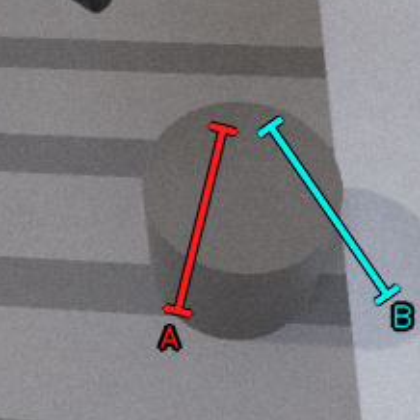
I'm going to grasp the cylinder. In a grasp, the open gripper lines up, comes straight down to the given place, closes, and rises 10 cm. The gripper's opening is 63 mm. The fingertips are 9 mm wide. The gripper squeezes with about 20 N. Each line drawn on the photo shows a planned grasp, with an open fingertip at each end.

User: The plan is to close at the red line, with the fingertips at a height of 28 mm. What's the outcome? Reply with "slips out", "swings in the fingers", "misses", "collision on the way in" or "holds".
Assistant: holds
